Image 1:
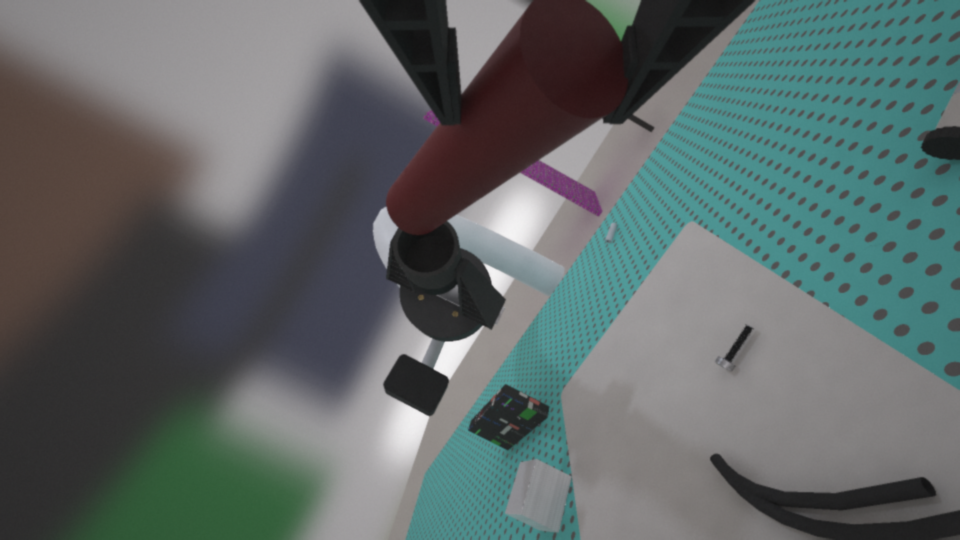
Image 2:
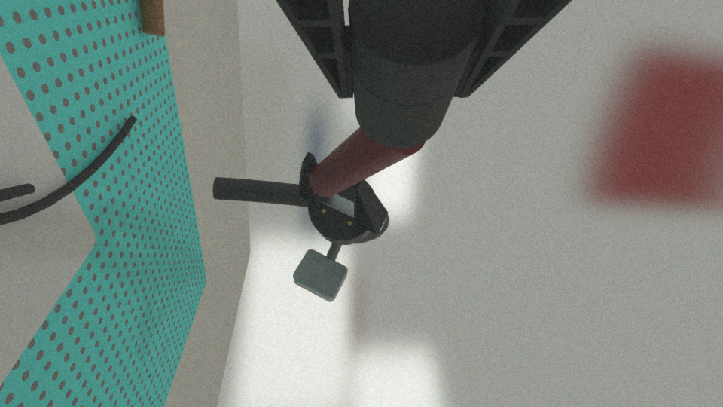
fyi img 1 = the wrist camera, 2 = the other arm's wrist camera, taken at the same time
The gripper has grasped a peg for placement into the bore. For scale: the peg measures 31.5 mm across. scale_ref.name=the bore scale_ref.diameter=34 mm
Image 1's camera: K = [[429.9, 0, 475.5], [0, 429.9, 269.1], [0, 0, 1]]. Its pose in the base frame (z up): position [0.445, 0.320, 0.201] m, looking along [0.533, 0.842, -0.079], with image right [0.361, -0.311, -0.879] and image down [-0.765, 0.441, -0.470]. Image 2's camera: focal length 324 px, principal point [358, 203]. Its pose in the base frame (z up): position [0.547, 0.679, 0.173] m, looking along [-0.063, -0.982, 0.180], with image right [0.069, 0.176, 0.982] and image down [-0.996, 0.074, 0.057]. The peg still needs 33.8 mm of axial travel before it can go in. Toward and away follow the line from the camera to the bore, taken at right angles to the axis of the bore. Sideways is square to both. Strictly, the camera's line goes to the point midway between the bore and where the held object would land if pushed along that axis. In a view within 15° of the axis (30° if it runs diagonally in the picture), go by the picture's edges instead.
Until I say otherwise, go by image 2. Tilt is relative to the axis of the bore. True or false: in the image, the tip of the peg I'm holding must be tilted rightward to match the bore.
False

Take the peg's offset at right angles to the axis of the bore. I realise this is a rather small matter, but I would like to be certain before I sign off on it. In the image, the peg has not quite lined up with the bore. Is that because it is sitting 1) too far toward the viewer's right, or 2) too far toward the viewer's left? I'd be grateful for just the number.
1

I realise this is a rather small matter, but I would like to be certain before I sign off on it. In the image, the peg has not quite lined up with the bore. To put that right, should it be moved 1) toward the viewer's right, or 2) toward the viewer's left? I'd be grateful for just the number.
2

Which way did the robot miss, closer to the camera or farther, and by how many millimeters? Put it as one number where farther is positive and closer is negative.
+10 mm

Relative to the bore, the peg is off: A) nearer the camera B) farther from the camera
B
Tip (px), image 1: [415, 205]
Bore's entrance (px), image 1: [425, 244]
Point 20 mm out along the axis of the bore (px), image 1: [421, 233]
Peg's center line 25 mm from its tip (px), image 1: [430, 191]
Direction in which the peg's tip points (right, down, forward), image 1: [-0.41, 0.13, 0.90]
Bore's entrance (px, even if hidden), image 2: [399, 107]
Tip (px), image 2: [403, 126]
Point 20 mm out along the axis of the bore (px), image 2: [395, 129]
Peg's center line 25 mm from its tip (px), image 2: [382, 141]
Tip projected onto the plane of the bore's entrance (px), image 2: [411, 89]
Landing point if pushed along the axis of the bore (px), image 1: [424, 227]

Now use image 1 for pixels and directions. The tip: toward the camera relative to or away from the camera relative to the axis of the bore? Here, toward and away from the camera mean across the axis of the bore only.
Away
